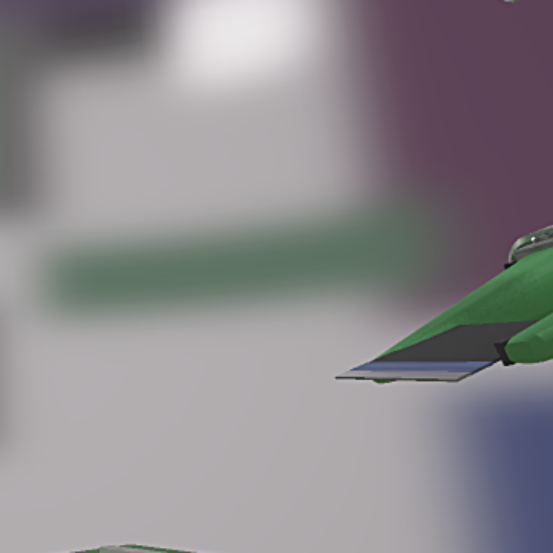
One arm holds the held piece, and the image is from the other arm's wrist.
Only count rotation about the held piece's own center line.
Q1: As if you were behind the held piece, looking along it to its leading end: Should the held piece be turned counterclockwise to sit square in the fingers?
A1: No
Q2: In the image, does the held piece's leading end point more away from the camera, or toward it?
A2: Toward
